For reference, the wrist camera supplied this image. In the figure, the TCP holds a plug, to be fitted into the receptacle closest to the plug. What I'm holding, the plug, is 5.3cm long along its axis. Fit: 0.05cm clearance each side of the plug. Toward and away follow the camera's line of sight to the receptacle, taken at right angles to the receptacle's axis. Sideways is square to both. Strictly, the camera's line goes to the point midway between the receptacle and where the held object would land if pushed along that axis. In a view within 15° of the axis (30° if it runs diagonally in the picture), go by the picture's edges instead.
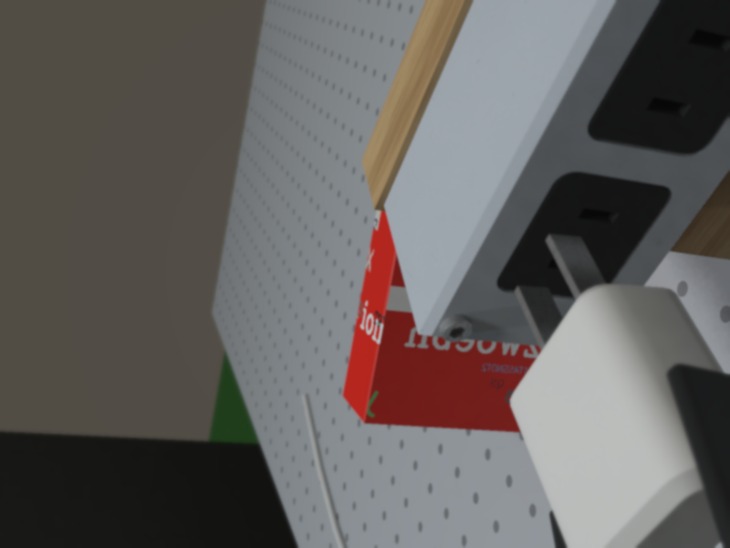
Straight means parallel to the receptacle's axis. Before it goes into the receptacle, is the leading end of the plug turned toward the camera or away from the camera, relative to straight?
toward
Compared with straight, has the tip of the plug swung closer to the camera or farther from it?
closer
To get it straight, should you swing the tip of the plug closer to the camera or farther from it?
farther
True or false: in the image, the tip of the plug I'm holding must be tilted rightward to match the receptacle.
True
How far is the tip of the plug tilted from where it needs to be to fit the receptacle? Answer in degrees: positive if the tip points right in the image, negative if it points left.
-3°
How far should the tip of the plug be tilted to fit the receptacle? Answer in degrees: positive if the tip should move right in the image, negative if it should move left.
+3°
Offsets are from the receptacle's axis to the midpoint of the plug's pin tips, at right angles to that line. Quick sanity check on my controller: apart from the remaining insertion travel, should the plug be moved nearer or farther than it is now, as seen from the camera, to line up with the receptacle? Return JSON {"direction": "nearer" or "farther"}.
{"direction": "farther"}
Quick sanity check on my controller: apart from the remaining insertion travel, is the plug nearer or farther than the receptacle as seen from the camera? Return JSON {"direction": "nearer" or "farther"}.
{"direction": "nearer"}
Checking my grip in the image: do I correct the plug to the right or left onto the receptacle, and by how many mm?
Right, 7.3 mm
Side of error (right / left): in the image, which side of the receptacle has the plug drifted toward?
Left
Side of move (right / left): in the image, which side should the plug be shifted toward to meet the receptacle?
Right
